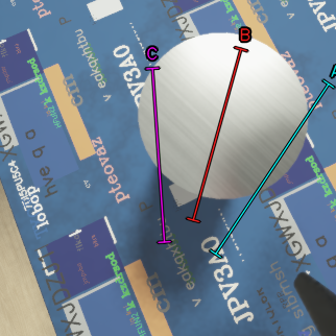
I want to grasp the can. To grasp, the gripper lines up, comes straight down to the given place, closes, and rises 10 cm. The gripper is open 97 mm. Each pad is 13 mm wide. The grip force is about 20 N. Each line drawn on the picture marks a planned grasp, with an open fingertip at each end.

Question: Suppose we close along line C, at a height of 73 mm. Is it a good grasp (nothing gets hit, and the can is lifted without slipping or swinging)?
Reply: No
